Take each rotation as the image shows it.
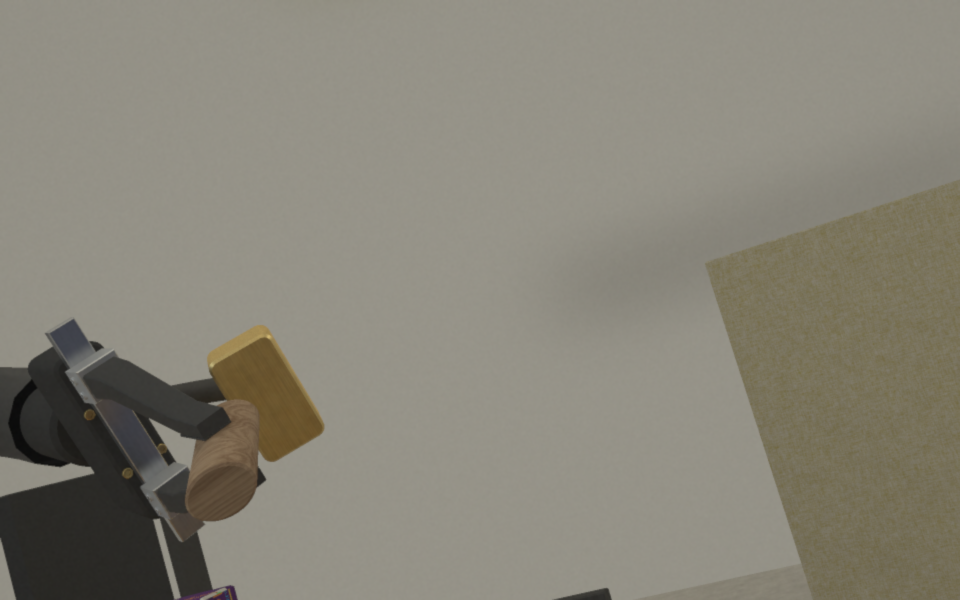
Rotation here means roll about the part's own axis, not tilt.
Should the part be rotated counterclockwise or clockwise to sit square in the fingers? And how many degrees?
7 deg clockwise

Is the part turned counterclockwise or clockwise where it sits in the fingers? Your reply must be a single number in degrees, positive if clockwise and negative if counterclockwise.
-7
